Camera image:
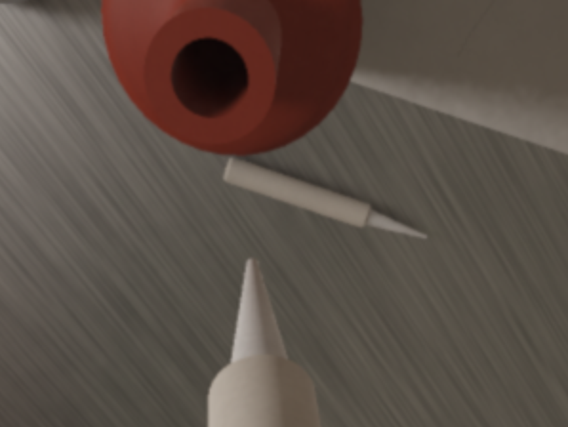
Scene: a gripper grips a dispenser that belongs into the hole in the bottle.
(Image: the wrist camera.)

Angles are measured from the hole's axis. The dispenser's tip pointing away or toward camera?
toward

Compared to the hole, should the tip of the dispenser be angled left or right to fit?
Right.

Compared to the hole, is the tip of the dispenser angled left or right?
Left.

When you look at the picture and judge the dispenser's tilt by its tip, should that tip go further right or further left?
The tip should go further right.

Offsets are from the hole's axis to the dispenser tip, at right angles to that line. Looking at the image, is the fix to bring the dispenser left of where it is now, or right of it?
The fix is to bring it left.

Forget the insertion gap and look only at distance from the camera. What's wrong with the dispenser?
Too far from the camera.
